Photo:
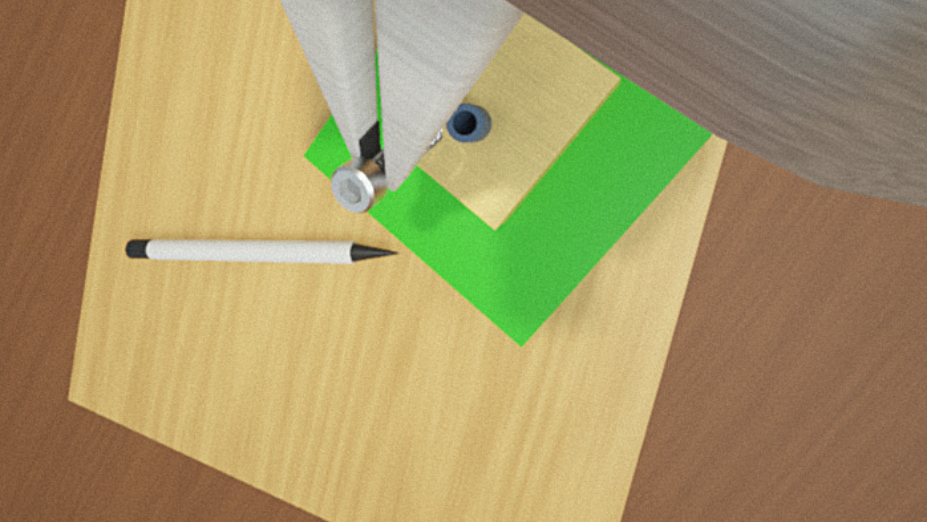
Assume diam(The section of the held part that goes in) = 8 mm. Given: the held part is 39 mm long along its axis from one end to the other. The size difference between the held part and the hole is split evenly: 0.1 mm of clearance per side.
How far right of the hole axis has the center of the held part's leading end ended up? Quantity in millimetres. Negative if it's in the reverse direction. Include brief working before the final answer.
Tip at (431, 131), hole at (464, 123)
Gap along the axis ≈ 31.7 mm
Pushed straight in, it lands at (457, 131)
Its miss has a component of 6.7 px left
Scale that way ≈ 2.98 px/mm
Offset = 6.7 / 2.98 = 2.2 mm
=> -2.2

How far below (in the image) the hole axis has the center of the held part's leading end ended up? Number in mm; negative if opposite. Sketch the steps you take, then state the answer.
Tip at (431, 131), hole at (464, 123)
Gap along the axis ≈ 31.7 mm
Pushed straight in, it lands at (457, 131)
Its miss has a component of 8.6 px down in the image
Scale that way ≈ 3.05 px/mm
Offset = 8.6 / 3.05 = 2.8 mm
=> 2.8

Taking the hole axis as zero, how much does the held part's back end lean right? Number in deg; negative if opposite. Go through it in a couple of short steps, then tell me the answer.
Tip at (431, 131)
30 mm back along its center line: (371, 175)
If it were straight, that would be at (395, 130)
The difference has a component of 28.7 px left
At about 3.91 px/mm, that's 28.7 / 3.91 = 7.3 mm
Its back end leans asin(7.3 / 30) = 14° that way, so its tip points right
=> -14

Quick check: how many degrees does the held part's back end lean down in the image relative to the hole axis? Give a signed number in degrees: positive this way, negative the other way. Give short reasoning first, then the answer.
Tip at (431, 131)
30 mm back along its center line: (371, 175)
If it were straight, that would be at (395, 130)
The difference has a component of 45.6 px down in the image
At about 4.17 px/mm, that's 45.6 / 4.17 = 10.9 mm
Its back end leans asin(10.9 / 30) = 21° that way, so its tip points up in the image
=> 21
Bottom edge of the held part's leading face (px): (433, 143)
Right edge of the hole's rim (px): (477, 123)
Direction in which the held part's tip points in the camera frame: [0.53, -0.41, 0.74]
